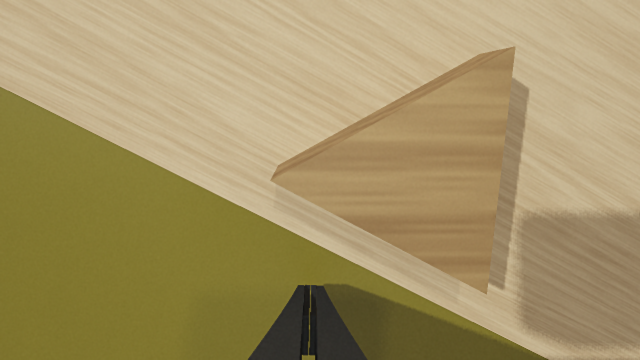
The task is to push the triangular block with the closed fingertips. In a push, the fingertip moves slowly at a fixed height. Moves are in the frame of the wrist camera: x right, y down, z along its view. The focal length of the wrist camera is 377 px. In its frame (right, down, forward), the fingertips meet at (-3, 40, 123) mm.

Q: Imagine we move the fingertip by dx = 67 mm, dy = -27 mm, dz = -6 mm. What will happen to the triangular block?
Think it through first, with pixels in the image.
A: The push goes from (310, 302) to (523, 221).
In the image, it goes mostly right.
The center of mass is at (413, 172).
The push's line passes below the center of mass.
Pushing right, below the center of mass, turns it counterclockwise.
Answer: It slides, and turns counterclockwise by about 40° (seen from above).

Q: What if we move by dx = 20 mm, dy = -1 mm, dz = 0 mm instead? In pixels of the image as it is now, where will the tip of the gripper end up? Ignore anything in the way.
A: (370, 299)

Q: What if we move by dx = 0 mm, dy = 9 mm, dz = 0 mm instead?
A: (310, 330)

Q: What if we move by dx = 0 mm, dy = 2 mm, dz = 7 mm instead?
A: (310, 301)
